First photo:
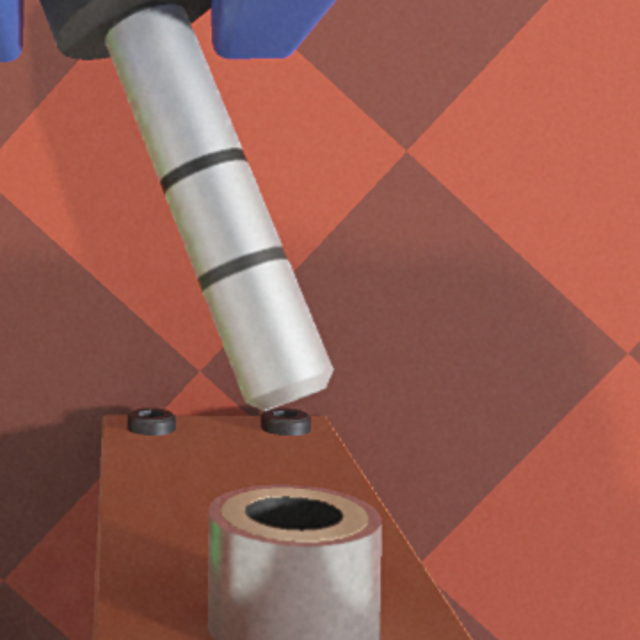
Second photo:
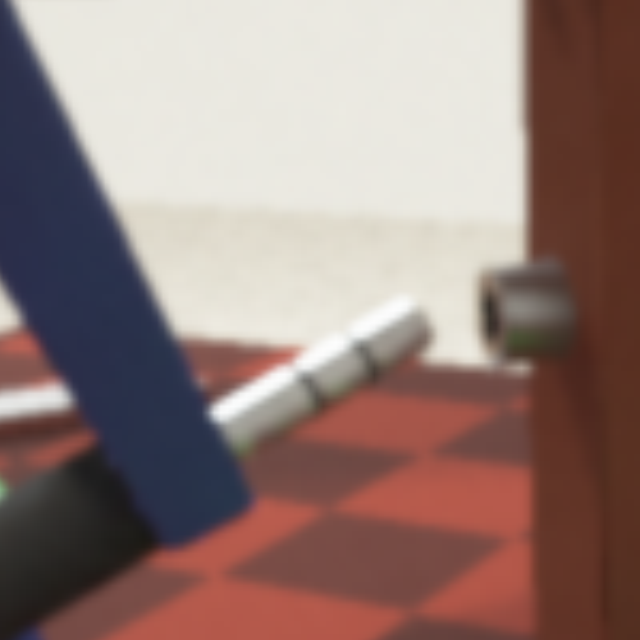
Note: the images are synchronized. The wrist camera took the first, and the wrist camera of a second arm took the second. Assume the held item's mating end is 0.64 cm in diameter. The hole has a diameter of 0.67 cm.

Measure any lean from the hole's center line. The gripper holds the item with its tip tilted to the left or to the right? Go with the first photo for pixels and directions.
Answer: The tip is tilted to the right.

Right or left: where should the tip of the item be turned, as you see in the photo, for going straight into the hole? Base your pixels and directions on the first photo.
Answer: left

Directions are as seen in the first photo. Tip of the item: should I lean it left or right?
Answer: Left.

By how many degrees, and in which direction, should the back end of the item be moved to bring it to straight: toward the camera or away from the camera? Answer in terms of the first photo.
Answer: 16°, toward the camera
